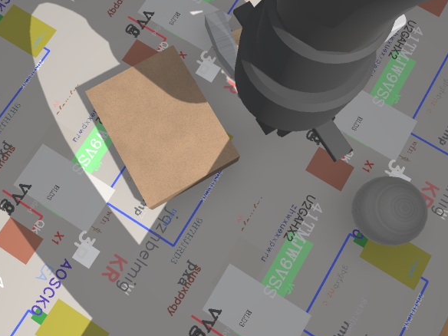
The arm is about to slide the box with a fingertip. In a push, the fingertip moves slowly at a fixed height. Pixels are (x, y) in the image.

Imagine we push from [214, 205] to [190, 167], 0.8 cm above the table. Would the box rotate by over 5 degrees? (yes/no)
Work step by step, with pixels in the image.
In the image, it goes mostly up.
The center of mass is at [162, 126].
The push's line passes through the center of mass.
Pushing up, through the center of mass, slides it with almost no turn.
Answer: no
